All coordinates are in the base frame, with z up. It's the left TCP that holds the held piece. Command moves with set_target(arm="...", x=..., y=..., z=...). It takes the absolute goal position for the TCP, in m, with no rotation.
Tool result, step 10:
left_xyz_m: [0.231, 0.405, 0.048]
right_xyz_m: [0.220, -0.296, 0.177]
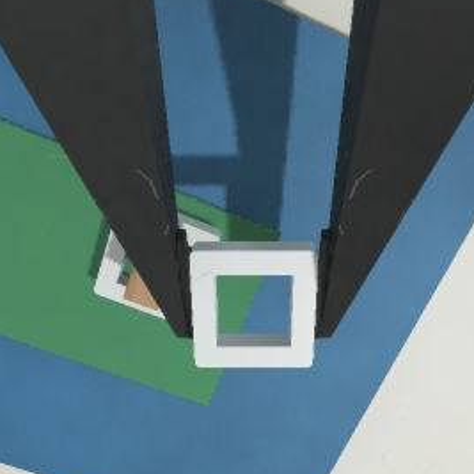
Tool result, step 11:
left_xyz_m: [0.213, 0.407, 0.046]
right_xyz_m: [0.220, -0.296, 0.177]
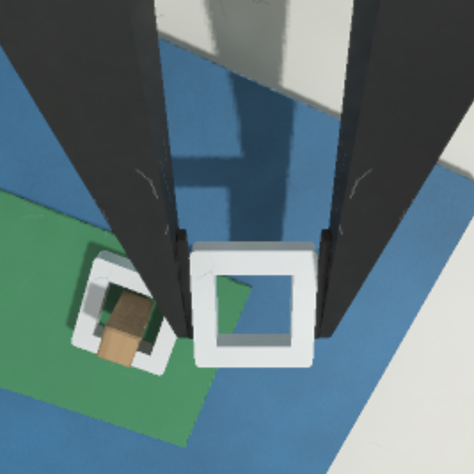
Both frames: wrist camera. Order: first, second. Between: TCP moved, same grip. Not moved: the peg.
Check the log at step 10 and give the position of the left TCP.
[0.231, 0.405, 0.048]
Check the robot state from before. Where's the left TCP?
[0.213, 0.407, 0.046]
